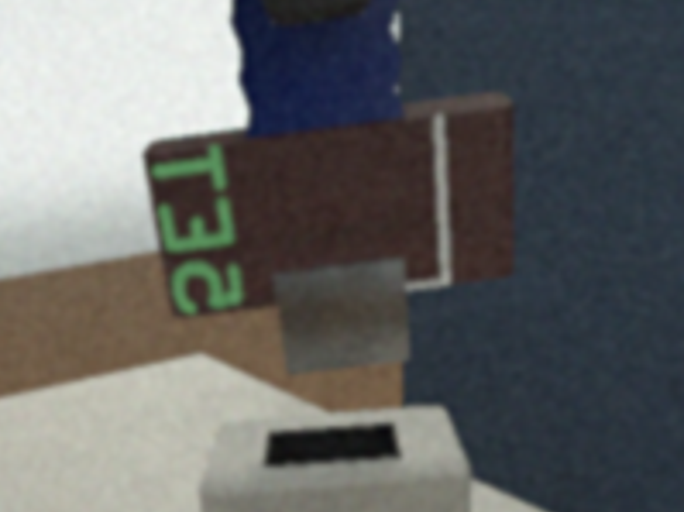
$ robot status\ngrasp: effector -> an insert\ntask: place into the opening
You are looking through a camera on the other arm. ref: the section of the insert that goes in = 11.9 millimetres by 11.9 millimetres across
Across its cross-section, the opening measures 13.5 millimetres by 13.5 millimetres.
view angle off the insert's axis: 73 deg

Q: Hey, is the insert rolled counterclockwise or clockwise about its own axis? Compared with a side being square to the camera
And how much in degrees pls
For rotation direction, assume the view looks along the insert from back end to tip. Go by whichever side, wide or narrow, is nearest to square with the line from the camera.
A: 0 deg
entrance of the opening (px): (331, 443)
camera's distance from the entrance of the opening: 11.1 cm

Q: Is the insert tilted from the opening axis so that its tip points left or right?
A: right

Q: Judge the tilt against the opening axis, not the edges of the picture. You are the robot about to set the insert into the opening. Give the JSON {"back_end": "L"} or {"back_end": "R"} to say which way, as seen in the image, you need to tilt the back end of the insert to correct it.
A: {"back_end": "R"}
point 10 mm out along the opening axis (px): (324, 341)
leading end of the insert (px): (346, 349)

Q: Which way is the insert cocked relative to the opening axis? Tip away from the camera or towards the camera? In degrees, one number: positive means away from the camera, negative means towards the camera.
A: 7

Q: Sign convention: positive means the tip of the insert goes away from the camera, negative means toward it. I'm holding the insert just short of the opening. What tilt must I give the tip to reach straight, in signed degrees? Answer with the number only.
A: -7

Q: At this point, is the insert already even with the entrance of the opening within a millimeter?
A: no
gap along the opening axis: 8.6 mm
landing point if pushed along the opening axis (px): (350, 434)
